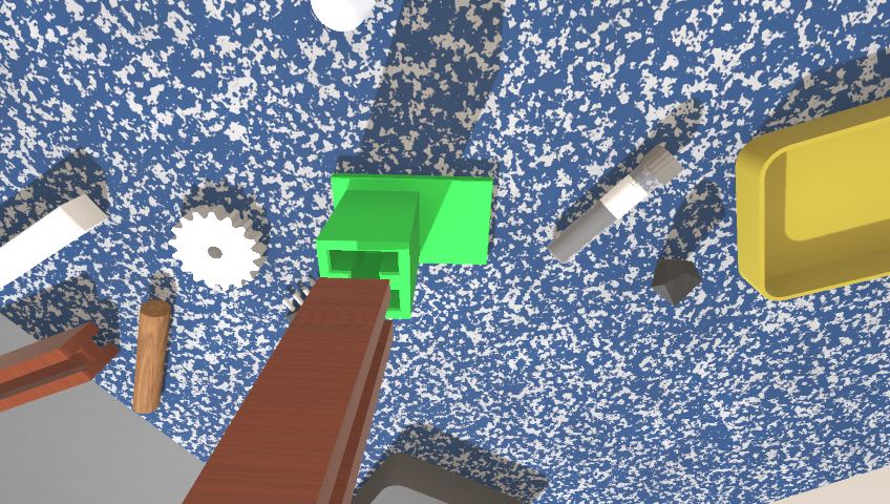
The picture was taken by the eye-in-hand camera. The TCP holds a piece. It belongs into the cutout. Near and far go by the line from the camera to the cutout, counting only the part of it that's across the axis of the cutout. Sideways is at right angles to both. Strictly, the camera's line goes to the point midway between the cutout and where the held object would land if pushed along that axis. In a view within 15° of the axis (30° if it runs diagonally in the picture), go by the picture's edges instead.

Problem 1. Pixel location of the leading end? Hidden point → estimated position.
x=358, y=306

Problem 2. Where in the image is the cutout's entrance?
x=365, y=281

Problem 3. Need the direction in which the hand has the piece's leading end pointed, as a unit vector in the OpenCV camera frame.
[0.06, -0.47, 0.88]

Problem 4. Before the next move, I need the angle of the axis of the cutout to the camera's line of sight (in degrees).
34°

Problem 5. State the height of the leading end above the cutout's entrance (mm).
19.1 mm

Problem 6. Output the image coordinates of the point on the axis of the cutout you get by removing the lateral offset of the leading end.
x=357, y=306

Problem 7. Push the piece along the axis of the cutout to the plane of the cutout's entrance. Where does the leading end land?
x=366, y=281

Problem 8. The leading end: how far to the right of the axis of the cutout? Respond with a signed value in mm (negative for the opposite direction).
0.4

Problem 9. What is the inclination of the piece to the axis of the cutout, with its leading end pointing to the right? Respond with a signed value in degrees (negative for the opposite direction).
2

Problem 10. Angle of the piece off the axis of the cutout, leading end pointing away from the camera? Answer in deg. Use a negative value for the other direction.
-1
